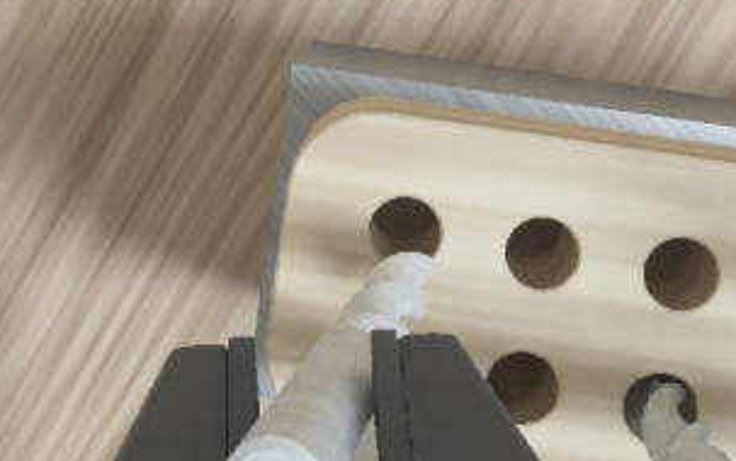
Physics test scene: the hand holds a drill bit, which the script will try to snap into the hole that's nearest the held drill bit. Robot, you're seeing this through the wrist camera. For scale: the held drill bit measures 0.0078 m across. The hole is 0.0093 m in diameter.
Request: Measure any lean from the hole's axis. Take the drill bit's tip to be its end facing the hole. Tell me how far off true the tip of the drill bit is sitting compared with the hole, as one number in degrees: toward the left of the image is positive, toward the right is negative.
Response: -6°
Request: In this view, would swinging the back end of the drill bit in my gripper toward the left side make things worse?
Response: Yes
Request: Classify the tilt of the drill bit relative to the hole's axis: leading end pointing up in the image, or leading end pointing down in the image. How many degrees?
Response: 1° down
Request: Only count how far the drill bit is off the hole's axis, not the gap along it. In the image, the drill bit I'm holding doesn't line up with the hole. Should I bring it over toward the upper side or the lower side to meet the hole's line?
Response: upper
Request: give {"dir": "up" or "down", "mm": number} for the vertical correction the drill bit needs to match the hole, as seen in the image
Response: {"dir": "up", "mm": 4.1}
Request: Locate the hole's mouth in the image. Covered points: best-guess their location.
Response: (404, 233)
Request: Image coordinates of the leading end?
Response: (407, 275)
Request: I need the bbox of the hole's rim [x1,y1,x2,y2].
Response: [368, 196, 441, 269]
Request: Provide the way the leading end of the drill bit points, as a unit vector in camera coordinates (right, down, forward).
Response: [0.21, -0.02, 0.98]
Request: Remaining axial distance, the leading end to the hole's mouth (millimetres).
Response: Can't tell exactly when looking along the axis: probably 5 to 29 mm. A side view would help.
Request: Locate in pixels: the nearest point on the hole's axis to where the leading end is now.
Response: (404, 243)
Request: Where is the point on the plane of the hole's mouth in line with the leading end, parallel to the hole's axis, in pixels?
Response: (407, 264)
